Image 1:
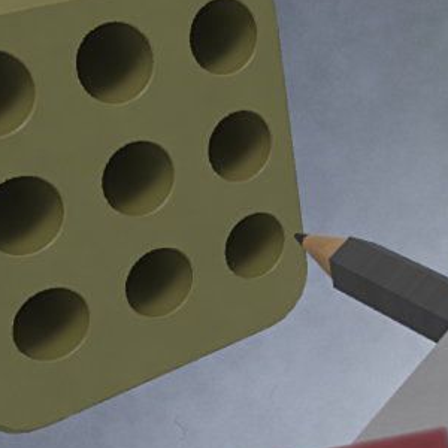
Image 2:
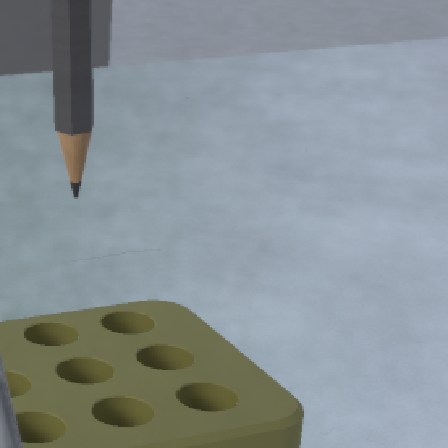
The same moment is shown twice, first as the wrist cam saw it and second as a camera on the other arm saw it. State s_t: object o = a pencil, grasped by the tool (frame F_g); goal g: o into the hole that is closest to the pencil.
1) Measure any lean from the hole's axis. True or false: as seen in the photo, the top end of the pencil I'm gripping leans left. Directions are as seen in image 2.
True

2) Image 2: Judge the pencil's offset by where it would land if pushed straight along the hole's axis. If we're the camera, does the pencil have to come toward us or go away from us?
toward us

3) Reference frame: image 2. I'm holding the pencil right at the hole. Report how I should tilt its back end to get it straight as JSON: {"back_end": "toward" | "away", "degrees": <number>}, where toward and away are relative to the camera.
{"back_end": "away", "degrees": 7.9}

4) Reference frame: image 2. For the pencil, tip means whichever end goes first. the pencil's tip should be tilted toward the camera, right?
yes

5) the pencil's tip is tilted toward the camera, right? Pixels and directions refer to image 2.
no

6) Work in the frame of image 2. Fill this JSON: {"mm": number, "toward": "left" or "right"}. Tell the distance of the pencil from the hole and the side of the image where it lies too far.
{"mm": 4, "toward": "left"}
